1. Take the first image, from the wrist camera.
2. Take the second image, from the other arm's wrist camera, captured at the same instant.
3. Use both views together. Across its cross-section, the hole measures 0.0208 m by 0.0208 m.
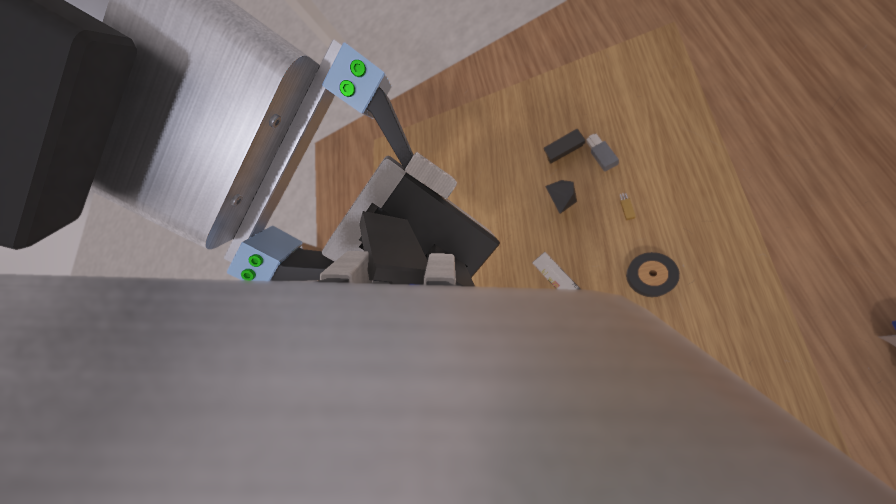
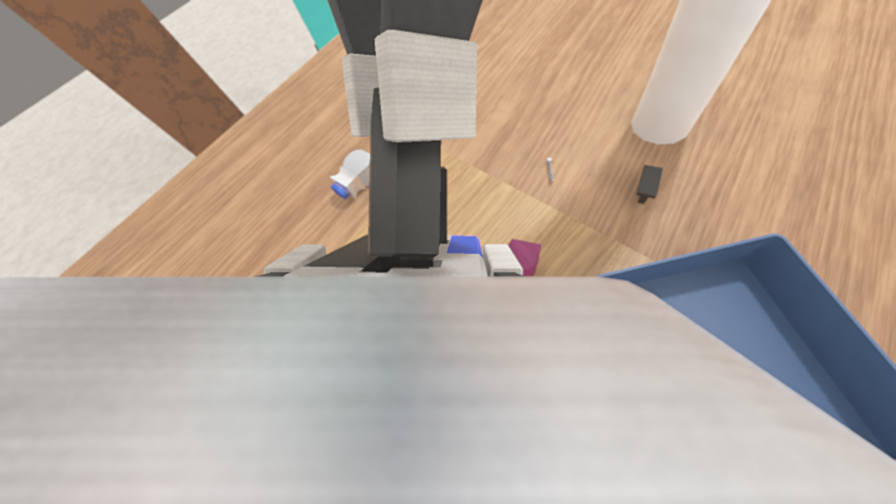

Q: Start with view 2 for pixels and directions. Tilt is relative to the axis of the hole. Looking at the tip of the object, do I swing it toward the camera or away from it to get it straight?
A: Away

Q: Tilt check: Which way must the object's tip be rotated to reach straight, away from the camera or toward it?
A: The tip must be rotated 12° away from the camera.

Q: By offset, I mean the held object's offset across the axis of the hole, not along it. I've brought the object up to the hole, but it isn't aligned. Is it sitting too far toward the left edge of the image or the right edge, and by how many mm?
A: The left edge, 0.8 mm

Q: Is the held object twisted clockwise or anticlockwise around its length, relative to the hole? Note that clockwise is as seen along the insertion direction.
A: anticlockwise

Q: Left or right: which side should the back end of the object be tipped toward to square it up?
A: Left

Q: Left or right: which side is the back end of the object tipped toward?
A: Right

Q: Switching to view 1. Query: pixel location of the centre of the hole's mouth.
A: (379, 234)

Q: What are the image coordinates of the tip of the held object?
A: (379, 234)

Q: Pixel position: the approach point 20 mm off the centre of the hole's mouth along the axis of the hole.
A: (376, 251)

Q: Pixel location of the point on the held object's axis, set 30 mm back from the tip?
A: (390, 271)

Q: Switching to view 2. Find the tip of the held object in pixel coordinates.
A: (403, 256)

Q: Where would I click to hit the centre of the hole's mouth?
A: (406, 262)

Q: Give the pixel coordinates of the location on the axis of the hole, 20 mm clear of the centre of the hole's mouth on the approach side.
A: (404, 192)

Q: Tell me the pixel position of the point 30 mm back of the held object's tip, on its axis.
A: (405, 152)

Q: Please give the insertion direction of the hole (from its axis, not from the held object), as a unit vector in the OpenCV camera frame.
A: [0.00, 0.98, 0.21]

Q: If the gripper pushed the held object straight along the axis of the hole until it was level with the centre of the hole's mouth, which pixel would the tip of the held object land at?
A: (403, 262)

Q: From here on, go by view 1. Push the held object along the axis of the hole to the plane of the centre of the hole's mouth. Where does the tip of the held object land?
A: (380, 232)
